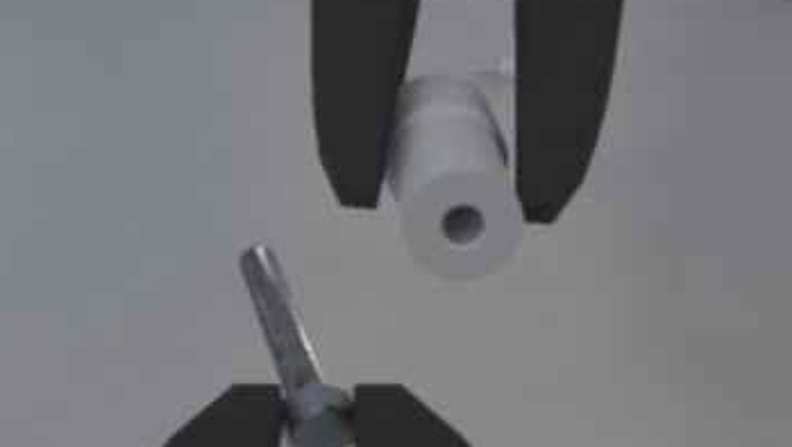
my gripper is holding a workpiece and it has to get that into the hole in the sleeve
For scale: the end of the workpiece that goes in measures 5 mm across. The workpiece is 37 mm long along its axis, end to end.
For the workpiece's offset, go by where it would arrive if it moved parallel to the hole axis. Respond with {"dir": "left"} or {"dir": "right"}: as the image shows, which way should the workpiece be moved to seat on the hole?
{"dir": "right"}

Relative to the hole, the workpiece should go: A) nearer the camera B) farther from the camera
A

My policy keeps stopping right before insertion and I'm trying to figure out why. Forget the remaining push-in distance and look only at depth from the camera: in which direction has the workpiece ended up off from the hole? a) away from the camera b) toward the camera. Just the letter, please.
a

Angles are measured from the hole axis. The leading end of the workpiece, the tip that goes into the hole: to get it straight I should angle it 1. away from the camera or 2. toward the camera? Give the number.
1

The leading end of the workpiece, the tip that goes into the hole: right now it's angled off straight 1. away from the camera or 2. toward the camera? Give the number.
2

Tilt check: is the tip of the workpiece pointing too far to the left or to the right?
left

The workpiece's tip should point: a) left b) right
b

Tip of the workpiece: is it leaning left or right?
Left.
